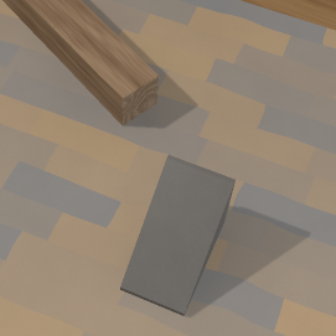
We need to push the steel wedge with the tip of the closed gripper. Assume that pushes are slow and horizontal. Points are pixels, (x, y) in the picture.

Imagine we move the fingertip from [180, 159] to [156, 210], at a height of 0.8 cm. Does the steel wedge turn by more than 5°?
Yes.
